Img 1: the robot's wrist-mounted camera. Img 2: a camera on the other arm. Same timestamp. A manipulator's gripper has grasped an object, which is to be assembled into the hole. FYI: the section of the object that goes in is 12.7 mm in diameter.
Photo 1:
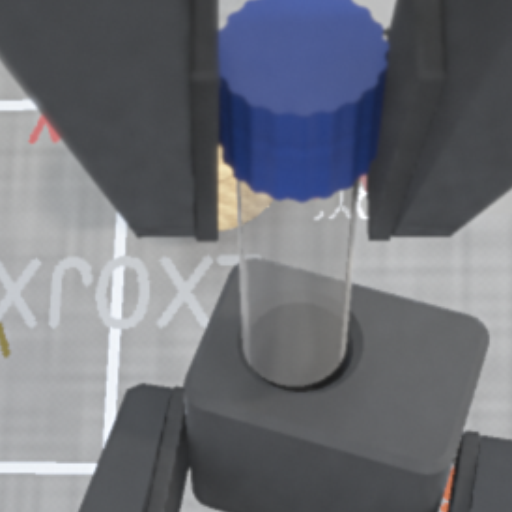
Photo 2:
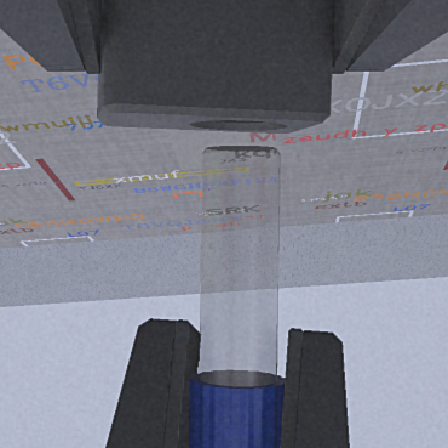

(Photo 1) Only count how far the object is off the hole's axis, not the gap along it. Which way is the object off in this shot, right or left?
It's off to the left.
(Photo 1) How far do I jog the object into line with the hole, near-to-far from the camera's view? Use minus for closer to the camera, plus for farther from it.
+3 mm
